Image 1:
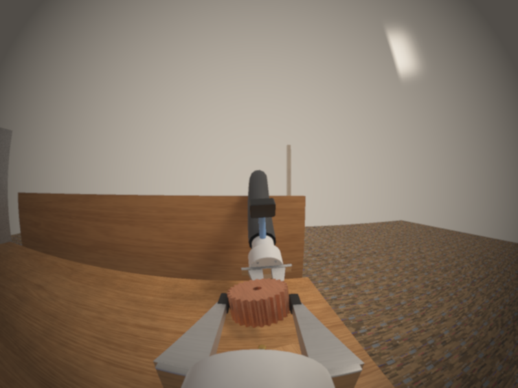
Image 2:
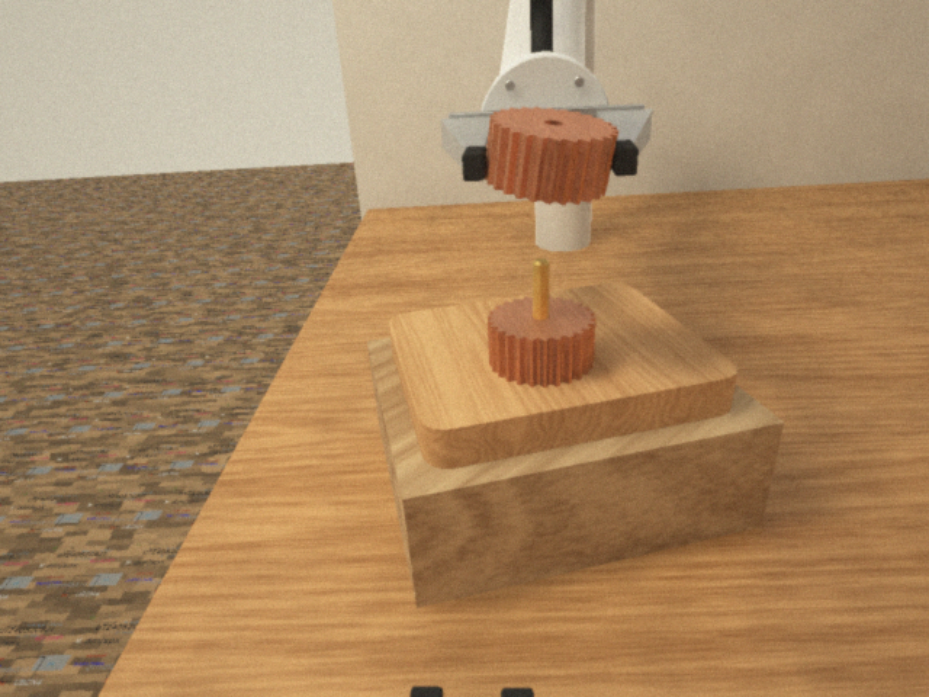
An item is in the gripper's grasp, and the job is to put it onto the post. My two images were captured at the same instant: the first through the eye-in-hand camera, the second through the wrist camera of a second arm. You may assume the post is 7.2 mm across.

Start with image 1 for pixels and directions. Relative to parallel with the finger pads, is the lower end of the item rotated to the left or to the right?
right

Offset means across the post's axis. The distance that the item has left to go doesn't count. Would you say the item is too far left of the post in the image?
Yes

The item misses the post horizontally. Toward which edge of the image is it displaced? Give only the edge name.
left

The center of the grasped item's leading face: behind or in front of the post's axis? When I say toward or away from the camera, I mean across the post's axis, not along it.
behind

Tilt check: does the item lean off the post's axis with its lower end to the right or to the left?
right

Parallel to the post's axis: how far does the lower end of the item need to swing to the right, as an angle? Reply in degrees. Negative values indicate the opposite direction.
-8

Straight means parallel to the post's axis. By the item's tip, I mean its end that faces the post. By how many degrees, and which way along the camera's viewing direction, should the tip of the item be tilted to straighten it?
6° away from the camera

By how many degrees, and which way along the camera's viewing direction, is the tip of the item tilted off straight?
6° toward the camera

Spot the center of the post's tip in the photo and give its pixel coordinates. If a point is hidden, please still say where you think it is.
(262, 346)

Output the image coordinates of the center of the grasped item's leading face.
(260, 312)

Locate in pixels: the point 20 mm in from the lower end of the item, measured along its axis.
(257, 291)

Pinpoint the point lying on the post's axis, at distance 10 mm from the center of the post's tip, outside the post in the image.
(262, 338)

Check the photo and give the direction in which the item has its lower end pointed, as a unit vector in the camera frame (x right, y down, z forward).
[0.13, 0.99, -0.09]

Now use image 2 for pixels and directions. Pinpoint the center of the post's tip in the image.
(541, 260)

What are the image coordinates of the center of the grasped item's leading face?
(544, 182)

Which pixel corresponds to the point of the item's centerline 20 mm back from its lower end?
(552, 130)

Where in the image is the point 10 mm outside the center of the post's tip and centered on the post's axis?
(541, 237)

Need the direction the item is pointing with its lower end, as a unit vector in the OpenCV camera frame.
[-0.08, 0.83, 0.56]

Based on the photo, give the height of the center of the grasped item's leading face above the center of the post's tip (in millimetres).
34 mm

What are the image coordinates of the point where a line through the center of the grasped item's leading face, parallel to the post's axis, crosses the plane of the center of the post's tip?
(544, 264)

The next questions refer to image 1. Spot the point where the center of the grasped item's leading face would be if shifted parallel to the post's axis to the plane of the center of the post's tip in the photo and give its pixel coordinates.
(260, 341)

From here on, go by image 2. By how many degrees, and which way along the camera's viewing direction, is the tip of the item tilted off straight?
6° away from the camera

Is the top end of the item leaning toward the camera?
Yes
